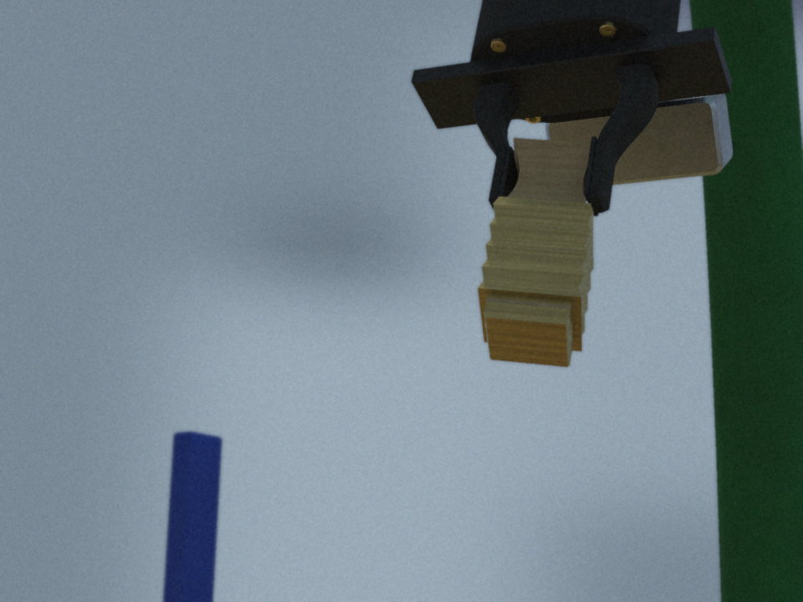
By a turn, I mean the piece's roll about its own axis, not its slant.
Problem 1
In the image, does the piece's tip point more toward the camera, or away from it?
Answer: toward
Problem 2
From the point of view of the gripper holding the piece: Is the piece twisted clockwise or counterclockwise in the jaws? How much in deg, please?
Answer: counterclockwise, 16 deg
